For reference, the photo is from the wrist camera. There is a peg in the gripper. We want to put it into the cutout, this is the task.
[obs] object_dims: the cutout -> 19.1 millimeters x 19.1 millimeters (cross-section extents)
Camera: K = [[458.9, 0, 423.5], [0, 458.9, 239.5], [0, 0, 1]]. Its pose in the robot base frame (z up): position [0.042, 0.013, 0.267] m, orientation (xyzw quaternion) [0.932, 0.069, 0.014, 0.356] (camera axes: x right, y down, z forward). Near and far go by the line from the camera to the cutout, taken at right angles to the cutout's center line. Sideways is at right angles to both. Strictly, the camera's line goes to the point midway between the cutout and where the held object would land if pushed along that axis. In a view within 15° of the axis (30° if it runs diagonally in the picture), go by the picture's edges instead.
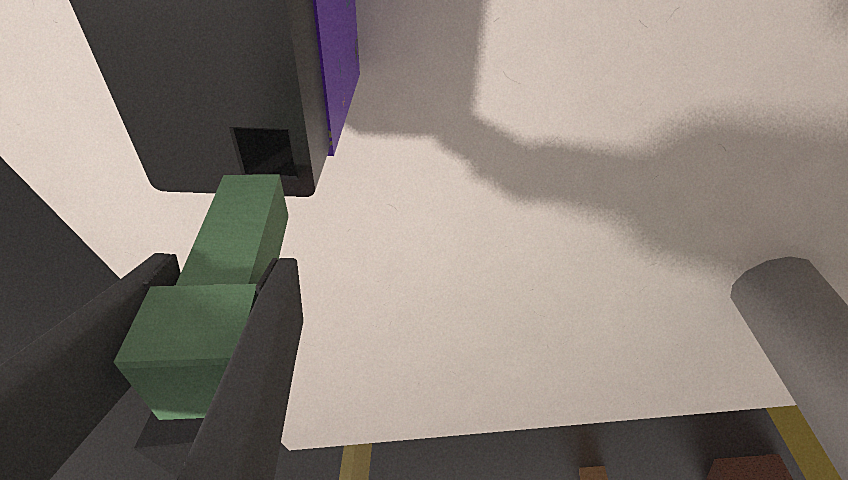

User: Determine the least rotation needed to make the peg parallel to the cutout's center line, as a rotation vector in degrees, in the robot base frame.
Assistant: [-1, -5, 0]

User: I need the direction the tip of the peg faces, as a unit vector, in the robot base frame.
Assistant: [-0.09, 0.02, -1.00]

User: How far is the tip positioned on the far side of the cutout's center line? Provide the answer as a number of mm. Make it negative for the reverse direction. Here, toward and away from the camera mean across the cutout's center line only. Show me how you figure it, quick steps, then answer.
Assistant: Tip at (257, 195), cutout at (265, 154)
Gap along the axis ≈ 12.9 mm
Pushed straight in, it lands at (267, 175)
Its miss has a component of 17.4 px away from the camera
Scale that way ≈ 2.15 px/mm
Offset = 17.4 / 2.15 = 8.1 mm
Answer: +8.1

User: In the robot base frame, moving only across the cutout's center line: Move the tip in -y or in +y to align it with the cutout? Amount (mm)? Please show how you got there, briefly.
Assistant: Move right ≈ -4.1 mm, along [0.90, -0.43, 0.00]
Move away from the camera ≈ -8.1 mm, along [-0.43, -0.90, 0.00]
y: -4.1 × -0.43 + -8.1 × -0.9 = 9.1 mm
Answer: +y, 9.1 mm

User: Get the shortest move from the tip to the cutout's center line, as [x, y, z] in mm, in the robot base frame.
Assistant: [-0.2, 9.1, 0.0]

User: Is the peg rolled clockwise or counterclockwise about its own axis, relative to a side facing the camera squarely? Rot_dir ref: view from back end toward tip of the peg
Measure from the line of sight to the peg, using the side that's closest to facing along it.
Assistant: counterclockwise
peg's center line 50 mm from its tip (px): (221, 307)
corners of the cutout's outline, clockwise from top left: (232, 129), (287, 131), (295, 177), (244, 175)
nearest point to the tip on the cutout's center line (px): (254, 174)
